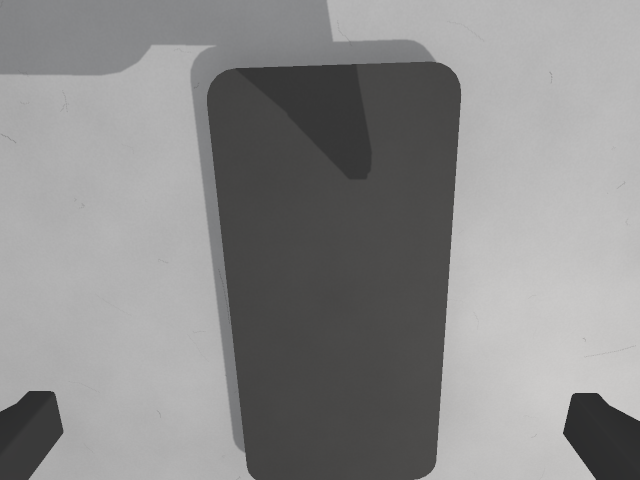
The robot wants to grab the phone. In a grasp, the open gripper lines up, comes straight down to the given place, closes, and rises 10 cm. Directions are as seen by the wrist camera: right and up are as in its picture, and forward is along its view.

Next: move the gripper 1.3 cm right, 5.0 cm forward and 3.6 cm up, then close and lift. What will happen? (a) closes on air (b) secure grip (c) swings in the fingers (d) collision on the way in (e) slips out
a

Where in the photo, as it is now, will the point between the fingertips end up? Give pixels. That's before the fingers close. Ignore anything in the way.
(357, 239)
